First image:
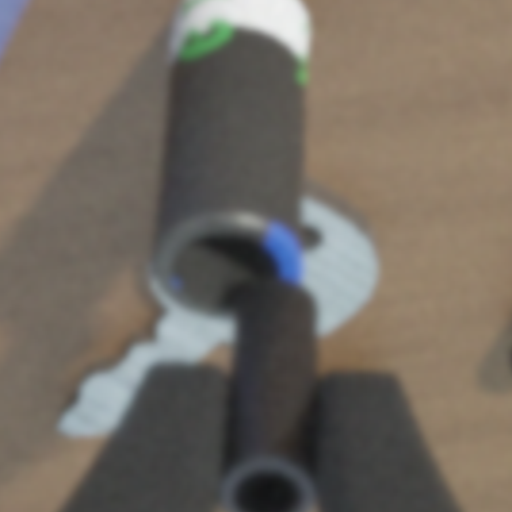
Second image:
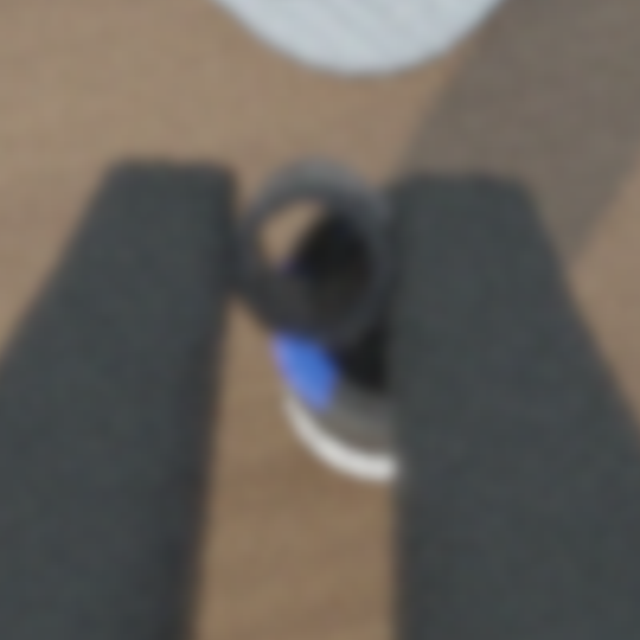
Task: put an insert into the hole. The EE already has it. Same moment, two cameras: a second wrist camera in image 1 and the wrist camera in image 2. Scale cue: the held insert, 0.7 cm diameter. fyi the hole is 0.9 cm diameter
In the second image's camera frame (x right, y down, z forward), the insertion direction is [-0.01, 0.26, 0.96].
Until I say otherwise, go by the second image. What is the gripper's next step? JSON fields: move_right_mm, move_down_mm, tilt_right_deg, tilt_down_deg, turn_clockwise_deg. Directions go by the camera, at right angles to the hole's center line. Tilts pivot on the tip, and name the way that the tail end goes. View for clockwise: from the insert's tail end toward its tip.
{"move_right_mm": 4.0, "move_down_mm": 3.7, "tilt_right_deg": 0, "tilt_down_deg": -12, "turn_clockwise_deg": 0}
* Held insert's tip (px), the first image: [277, 312]
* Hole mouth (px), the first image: [227, 272]
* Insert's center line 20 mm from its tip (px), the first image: [268, 476]
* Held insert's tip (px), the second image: [315, 228]
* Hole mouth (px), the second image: [396, 306]
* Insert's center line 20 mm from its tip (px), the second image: [313, 260]
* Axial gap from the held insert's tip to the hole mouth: 1 mm
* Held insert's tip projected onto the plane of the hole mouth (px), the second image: [315, 231]
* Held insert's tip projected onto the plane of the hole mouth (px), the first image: [277, 304]
